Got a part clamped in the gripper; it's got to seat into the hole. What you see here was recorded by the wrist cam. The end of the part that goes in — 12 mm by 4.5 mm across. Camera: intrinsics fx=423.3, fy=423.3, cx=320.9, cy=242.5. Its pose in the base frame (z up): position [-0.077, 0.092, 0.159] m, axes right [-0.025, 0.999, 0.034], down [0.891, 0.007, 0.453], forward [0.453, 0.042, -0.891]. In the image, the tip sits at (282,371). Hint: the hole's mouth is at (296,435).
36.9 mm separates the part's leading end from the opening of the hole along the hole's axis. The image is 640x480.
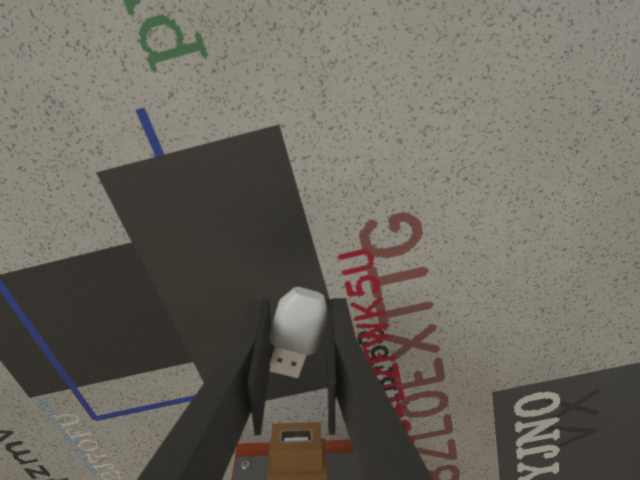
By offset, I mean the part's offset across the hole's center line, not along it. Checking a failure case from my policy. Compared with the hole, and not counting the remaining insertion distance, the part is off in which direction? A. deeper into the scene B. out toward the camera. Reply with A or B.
B

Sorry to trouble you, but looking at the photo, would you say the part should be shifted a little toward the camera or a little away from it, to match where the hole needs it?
away

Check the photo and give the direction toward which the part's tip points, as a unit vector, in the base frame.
[0.95, -0.28, 0.14]

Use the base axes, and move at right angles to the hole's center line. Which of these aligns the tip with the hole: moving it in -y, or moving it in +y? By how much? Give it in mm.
3.7 mm +y

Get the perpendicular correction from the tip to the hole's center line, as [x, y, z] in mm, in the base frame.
[-0.1, 3.7, -1.2]

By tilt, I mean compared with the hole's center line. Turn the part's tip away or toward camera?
away

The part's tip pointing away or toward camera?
toward

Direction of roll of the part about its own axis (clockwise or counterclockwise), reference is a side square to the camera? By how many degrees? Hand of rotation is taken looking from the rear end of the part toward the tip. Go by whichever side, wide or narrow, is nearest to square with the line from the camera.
8 degrees counterclockwise

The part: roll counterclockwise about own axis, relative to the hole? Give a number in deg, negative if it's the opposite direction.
-2

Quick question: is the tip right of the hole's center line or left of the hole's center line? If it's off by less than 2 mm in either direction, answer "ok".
Left

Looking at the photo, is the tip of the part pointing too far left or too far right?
It's pointing too far left.

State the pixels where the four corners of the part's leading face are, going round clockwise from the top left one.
(267,363), (298,371), (298,378), (266,370)

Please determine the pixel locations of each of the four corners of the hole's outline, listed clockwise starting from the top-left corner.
(281,431), (310,430), (311,440), (281,441)

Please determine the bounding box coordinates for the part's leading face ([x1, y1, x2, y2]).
[266, 363, 298, 378]

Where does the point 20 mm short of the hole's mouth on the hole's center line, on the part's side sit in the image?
(294,401)

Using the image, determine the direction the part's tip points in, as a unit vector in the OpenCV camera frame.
[-0.30, 0.91, 0.29]

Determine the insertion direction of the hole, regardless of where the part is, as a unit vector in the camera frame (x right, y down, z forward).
[0.01, 0.89, 0.45]

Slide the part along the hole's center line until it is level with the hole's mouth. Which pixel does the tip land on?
(287,438)
